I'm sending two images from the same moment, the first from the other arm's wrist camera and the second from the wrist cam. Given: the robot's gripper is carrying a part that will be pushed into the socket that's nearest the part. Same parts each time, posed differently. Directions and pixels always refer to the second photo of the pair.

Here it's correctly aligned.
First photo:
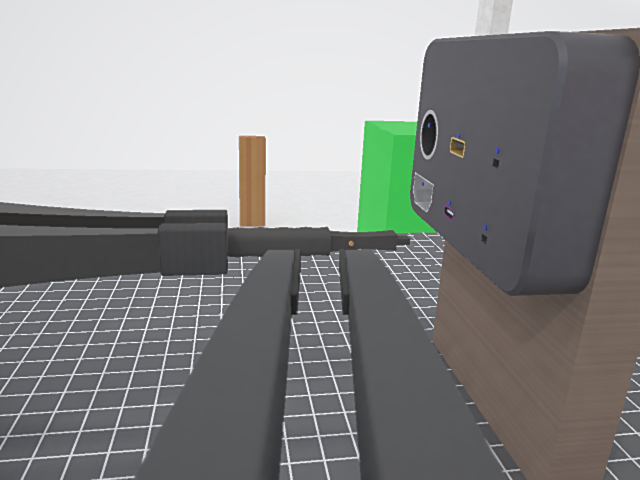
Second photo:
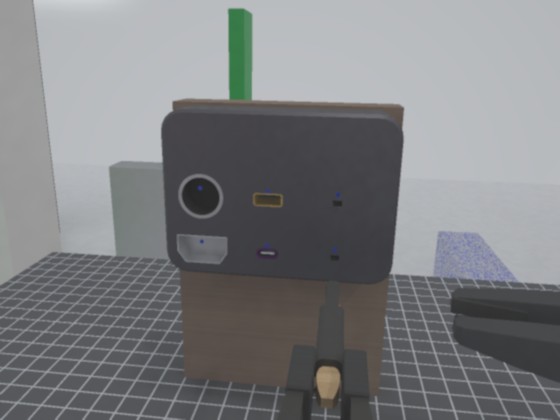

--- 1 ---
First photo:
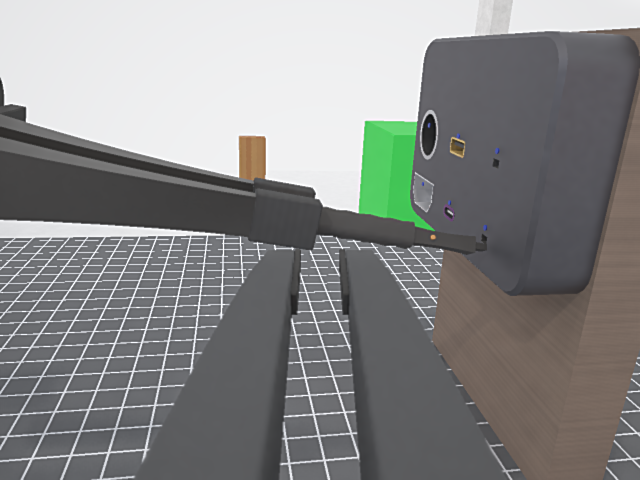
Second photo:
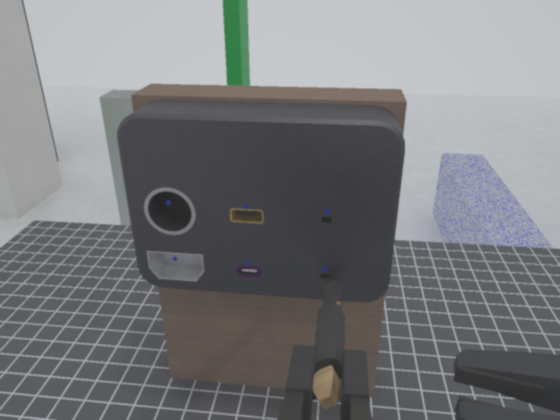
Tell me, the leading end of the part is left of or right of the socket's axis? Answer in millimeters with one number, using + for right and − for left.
3.8
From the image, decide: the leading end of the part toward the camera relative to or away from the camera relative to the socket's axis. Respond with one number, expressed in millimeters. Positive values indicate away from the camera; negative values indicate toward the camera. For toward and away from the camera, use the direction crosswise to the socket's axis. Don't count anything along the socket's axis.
1.9
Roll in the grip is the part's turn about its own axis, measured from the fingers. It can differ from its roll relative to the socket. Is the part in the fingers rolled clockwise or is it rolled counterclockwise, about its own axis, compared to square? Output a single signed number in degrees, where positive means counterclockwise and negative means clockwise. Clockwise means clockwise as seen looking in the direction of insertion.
29
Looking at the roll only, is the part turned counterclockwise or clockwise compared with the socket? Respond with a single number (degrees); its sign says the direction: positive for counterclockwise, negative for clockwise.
29
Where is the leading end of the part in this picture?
x=333, y=282
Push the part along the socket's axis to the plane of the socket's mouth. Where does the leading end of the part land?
x=333, y=281

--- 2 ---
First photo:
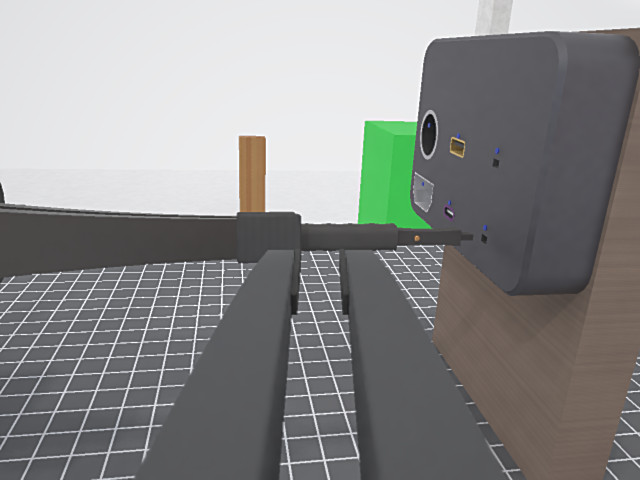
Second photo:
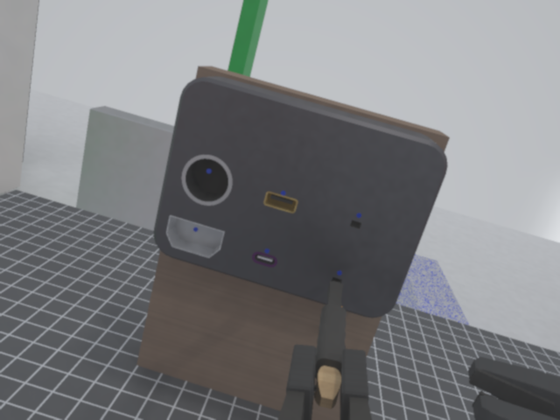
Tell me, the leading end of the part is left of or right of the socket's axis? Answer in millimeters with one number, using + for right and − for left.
-0.4
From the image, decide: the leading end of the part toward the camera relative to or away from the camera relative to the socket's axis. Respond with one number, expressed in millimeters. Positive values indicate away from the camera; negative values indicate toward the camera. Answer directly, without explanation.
-1.0
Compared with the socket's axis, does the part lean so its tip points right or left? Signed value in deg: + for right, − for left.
1
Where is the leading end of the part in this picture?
x=335, y=283
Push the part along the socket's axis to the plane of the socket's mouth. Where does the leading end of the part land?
x=335, y=279

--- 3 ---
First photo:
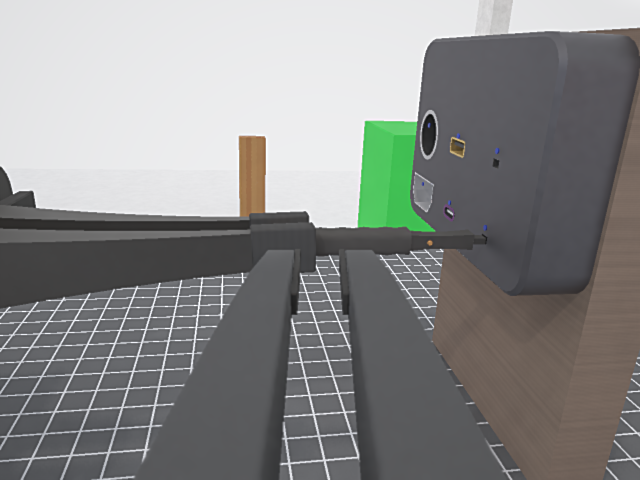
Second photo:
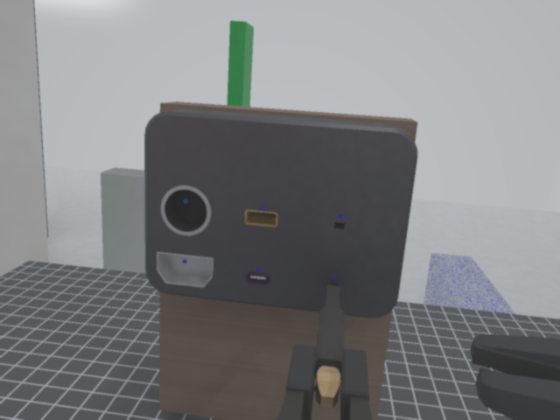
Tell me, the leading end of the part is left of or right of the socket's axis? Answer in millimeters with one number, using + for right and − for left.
-0.1
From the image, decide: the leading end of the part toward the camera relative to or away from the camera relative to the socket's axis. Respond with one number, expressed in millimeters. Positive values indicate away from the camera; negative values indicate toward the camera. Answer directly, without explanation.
0.2
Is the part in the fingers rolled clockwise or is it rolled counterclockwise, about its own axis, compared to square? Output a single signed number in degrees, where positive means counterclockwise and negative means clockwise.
-2
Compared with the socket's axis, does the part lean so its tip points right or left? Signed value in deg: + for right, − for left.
0
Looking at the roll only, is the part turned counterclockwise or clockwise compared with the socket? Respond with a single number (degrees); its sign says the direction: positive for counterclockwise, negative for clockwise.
0
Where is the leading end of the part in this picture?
x=333, y=287
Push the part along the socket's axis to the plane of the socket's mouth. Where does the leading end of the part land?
x=333, y=287

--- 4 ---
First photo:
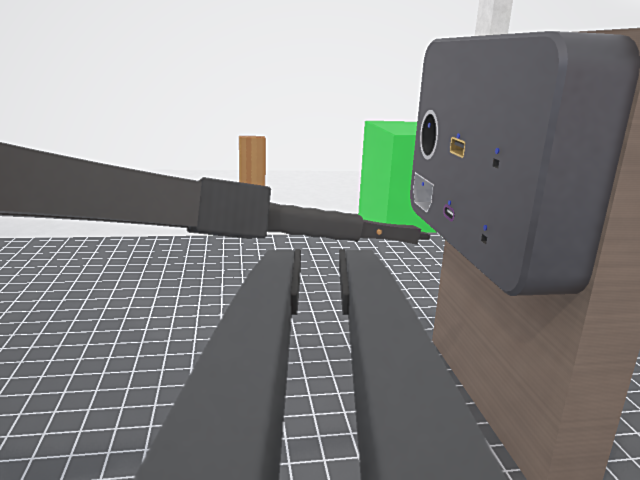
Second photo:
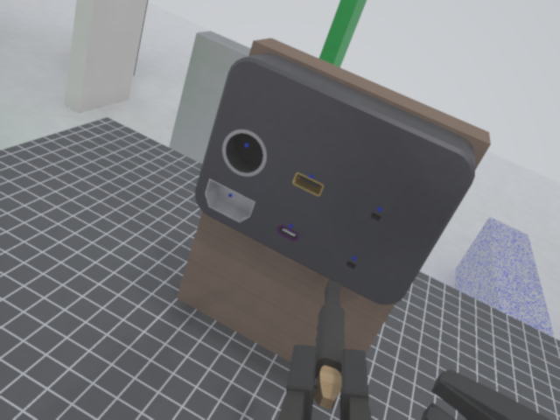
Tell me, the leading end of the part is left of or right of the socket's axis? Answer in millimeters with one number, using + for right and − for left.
-3.5
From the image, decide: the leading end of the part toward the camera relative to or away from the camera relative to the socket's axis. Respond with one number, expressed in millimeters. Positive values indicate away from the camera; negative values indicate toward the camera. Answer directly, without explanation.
-0.1
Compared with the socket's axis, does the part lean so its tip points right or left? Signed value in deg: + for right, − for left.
-10
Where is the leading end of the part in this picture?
x=333, y=283
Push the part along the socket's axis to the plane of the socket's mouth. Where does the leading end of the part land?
x=344, y=261
